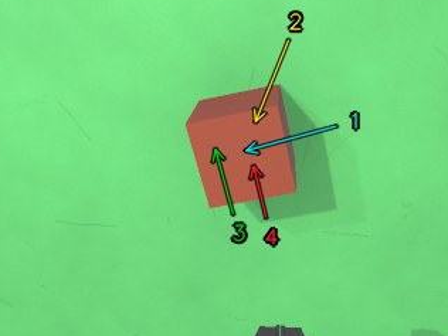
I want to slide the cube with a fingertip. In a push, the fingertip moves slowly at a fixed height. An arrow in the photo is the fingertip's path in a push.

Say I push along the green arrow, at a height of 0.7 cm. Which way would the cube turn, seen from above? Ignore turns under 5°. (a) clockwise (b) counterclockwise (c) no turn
a

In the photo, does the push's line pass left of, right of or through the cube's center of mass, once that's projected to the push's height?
Left of it

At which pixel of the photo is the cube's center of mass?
(245, 144)

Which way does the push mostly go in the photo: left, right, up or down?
up

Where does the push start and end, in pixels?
From (233, 214) to (215, 149)
